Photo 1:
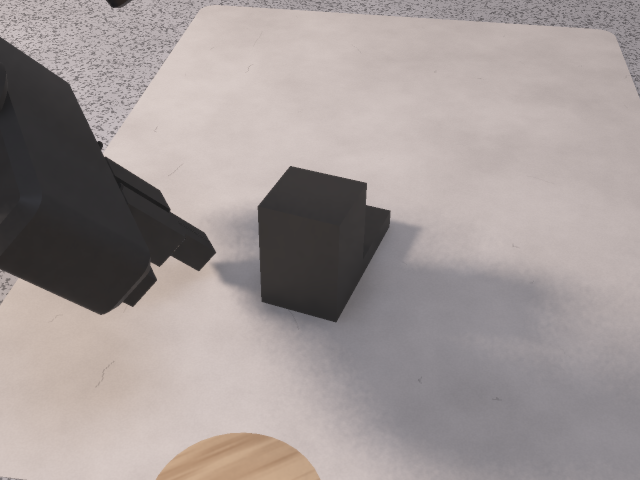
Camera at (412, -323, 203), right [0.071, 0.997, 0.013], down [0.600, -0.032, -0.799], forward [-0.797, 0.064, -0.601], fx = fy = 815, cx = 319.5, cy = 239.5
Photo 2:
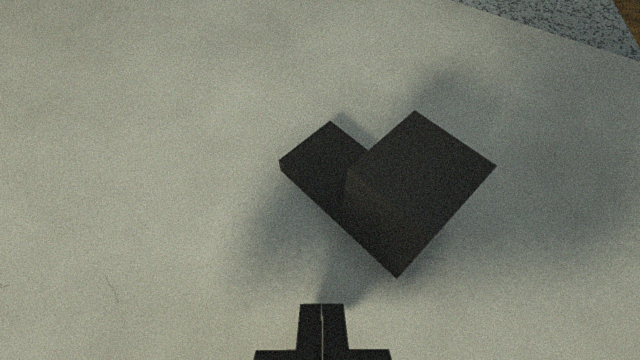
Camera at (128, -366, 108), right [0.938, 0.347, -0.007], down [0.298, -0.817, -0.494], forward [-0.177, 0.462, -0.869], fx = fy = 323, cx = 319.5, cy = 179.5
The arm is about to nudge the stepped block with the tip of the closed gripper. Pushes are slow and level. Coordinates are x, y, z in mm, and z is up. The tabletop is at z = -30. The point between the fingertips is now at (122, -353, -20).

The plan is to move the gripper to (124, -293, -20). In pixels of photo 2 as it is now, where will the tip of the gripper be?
(370, 185)

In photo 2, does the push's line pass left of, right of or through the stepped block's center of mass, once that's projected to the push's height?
Left of it

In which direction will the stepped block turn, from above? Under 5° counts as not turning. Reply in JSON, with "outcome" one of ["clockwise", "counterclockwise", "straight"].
{"outcome": "clockwise"}
